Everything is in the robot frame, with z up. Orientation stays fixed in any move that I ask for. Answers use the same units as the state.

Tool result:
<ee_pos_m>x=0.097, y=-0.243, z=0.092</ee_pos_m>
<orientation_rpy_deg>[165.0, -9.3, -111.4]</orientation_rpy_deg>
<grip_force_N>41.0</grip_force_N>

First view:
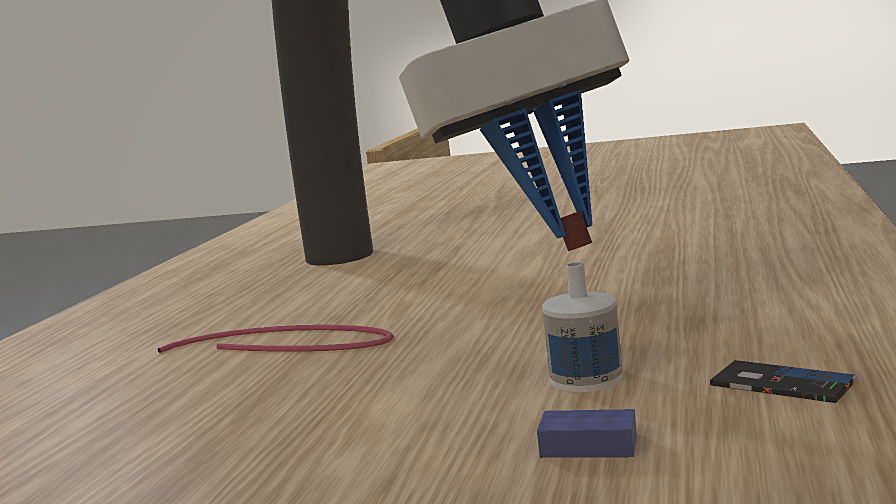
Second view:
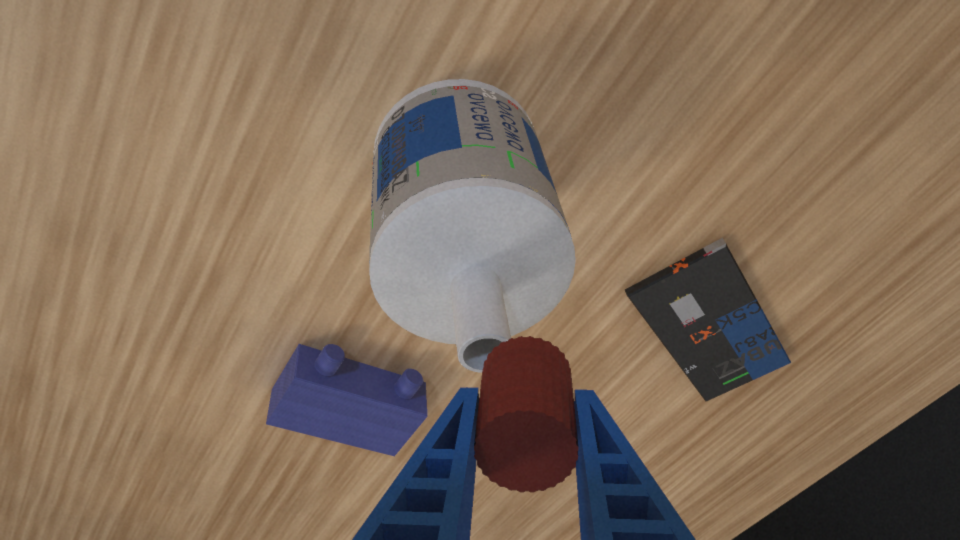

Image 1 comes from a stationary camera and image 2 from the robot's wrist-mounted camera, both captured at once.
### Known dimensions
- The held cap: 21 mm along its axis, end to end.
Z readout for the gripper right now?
0.092 m

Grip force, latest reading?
41.0 N
